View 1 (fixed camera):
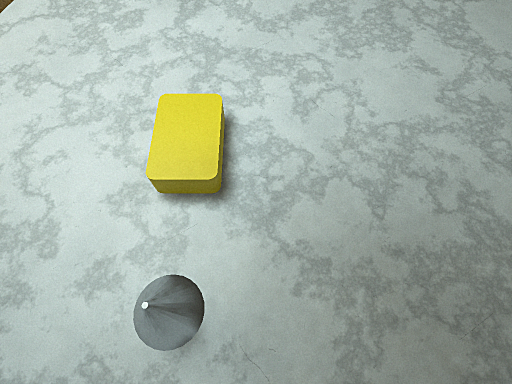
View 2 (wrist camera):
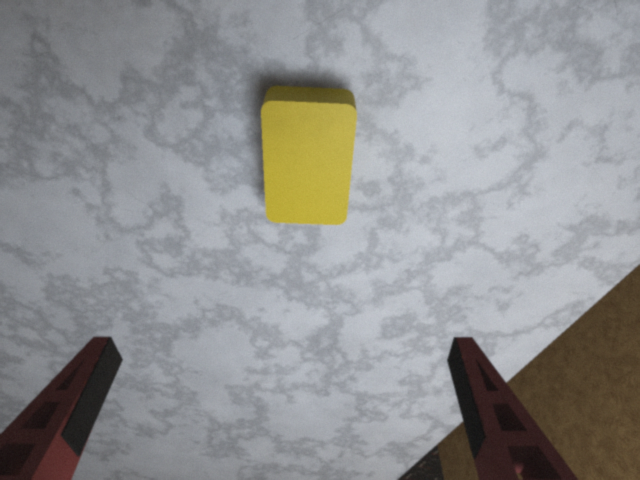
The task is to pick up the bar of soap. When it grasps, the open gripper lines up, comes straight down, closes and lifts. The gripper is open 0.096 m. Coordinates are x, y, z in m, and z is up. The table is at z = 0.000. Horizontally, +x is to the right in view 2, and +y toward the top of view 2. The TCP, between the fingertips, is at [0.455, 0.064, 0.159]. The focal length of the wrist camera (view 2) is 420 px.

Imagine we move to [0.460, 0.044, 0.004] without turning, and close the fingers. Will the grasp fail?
No

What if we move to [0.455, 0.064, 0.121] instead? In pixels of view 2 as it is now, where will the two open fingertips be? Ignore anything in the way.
[158, 261] and [425, 260]

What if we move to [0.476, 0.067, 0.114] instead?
[218, 241] and [480, 241]

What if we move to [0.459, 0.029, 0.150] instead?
[167, 386] and [435, 386]

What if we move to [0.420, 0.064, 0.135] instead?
[40, 287] and [326, 287]

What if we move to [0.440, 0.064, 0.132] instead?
[105, 281] and [387, 281]

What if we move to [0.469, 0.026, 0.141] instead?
[201, 370] and [454, 370]
